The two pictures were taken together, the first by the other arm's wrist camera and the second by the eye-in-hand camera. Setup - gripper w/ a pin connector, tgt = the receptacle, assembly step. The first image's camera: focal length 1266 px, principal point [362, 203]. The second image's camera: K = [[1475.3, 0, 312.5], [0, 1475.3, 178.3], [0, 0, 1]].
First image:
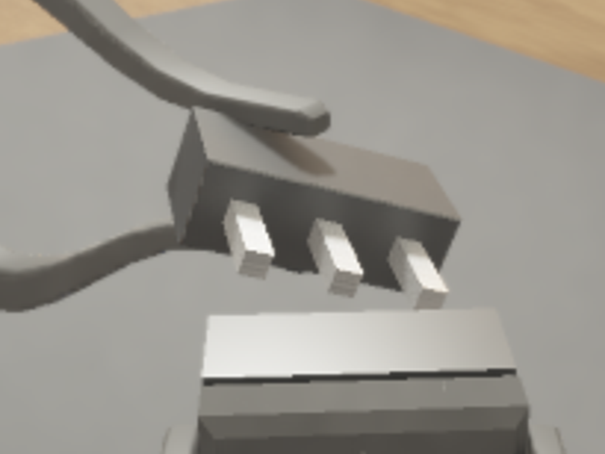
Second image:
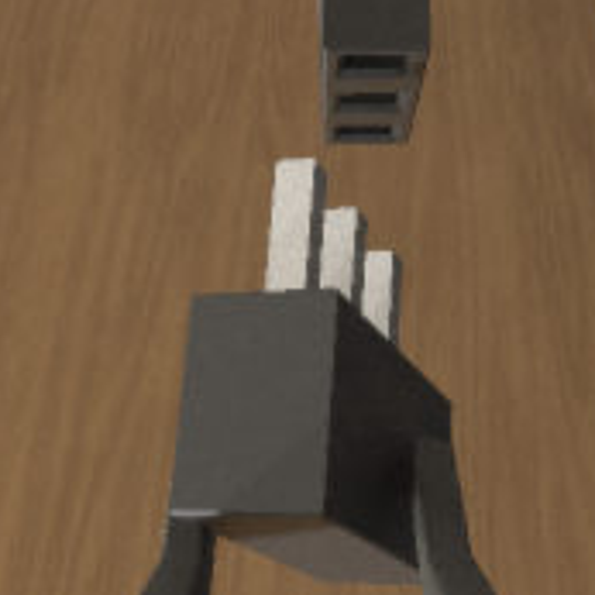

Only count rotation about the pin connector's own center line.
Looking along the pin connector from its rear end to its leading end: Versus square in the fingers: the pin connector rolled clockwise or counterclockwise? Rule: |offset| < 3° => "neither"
counterclockwise

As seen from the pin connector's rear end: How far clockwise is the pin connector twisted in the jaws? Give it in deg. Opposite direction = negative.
-19

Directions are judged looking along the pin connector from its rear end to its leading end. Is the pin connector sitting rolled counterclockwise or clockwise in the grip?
counterclockwise

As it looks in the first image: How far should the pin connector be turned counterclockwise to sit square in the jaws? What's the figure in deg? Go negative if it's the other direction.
19
